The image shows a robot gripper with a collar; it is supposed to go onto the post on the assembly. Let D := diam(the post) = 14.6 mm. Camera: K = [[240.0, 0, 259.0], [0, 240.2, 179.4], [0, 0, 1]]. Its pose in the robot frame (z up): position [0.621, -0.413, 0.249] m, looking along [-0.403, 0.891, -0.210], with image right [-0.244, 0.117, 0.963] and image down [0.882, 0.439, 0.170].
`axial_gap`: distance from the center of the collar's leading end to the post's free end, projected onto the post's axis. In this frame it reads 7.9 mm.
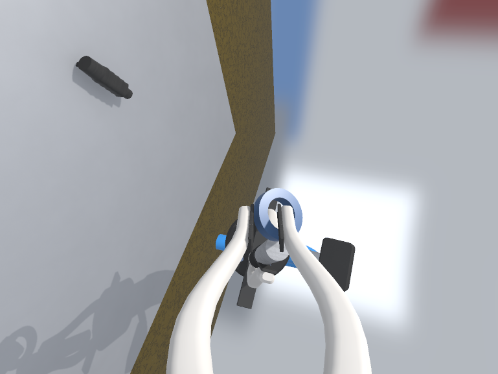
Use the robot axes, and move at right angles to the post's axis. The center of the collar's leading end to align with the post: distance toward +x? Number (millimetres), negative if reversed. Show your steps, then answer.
Move to the right ≈ 3.1 mm, along [-0.25, 0.26, 0.93]
Move toward the bottom of the picture ≈ 16.8 mm, along [0.97, 0.07, 0.24]
x: 3.1 × -0.25 + 16.8 × 0.97 = 15.5 mm
Answer: 15.5

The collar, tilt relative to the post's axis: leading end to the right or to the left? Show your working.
Leading end at [274, 215]
10 mm back along its center line: [285, 212]
If it were straight, that would be at [278, 211]
The difference has a component of 6.5 px to the right
At about 1.82 px/mm, that's 6.5 / 1.82 = 3.6 mm
Its back end leans asin(3.6 / 10) = 21° that way, so its leading end points to the left
Answer: Left

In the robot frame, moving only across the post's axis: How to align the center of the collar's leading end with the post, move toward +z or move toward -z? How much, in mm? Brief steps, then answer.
Move to the right ≈ 3.1 mm, along [-0.25, 0.26, 0.93]
Move toward the bottom of the picture ≈ 16.8 mm, along [0.97, 0.07, 0.24]
z: 3.1 × 0.93 + 16.8 × 0.24 = 6.9 mm
Answer: 6.9 mm +z

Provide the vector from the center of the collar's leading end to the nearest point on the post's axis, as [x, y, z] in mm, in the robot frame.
[15.5, 1.9, 6.8]

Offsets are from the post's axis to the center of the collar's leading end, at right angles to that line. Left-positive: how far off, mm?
3.1 mm

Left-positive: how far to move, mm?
-3.1 mm

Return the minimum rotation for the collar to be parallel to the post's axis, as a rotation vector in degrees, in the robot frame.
[21, 1, 3]

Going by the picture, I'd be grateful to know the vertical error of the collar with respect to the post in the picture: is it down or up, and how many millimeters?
Up, 16.8 mm

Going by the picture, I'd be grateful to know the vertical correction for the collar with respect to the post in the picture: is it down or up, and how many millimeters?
Down, 16.8 mm

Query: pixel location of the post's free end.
[277, 247]

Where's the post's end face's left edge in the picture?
[265, 247]

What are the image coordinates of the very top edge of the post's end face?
[277, 234]

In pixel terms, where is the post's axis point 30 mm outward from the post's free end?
[292, 239]

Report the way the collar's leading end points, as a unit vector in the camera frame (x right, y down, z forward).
[-0.49, 0.30, 0.82]

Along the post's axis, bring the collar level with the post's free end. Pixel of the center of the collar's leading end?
[272, 218]
